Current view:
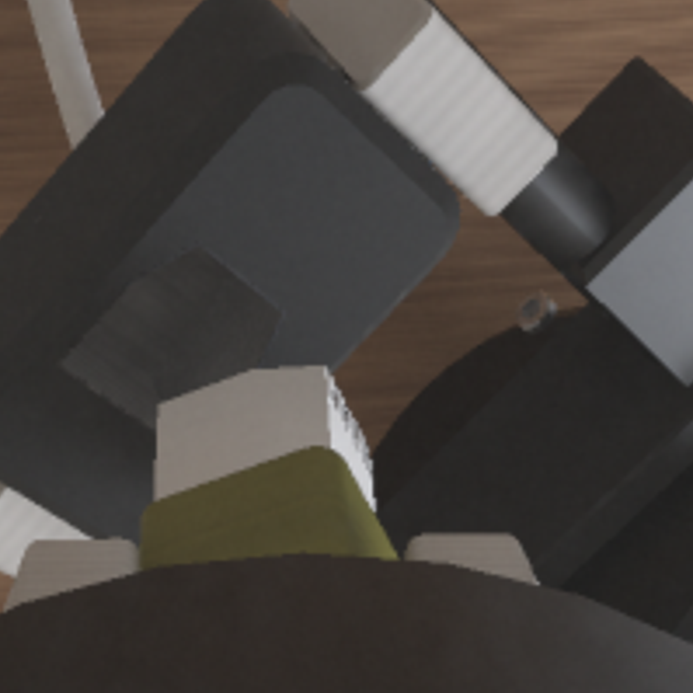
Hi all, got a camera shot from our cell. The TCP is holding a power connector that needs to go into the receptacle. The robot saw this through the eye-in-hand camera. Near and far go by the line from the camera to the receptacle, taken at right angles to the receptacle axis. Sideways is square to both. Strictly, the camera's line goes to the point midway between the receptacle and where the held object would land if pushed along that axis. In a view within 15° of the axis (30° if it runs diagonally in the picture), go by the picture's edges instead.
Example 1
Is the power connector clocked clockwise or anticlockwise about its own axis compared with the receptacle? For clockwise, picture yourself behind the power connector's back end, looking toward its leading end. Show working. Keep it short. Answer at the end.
Across its leading end, its midline runs from x=194, y=460 to x=347, y=406
Matched to the receptacle, that would run from x=211, y=478 to x=332, y=386
So it's rolled about 20° clockwise
Answer: clockwise
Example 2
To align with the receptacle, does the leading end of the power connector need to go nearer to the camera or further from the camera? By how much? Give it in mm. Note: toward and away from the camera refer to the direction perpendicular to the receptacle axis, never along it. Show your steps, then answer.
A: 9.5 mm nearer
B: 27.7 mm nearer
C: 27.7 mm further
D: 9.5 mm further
Leading end at x=270, y=433, receptacle at x=182, y=344
Gap along the axis ≈ 4.1 mm
Pushed straight in, it lands at x=256, y=410
Its miss has a component of 93.0 px further from the camera
Scale that way ≈ 9.81 px/mm
Offset = 93.0 / 9.81 = 9.5 mm
Answer: A
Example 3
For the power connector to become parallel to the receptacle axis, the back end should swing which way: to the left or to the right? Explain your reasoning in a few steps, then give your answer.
Leading end at x=270, y=433
10 mm back along its center line: x=272, y=511
If it were straight, that would be at x=304, y=496
The difference has a component of 35.4 px to the left
At about 12.17 px/mm, that's 35.4 / 12.17 = 2.9 mm
Its back end leans asin(2.9 / 10) = 17° that way, so its leading end points to the right
Answer: right
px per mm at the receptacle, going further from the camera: 10.3
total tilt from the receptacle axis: 17°
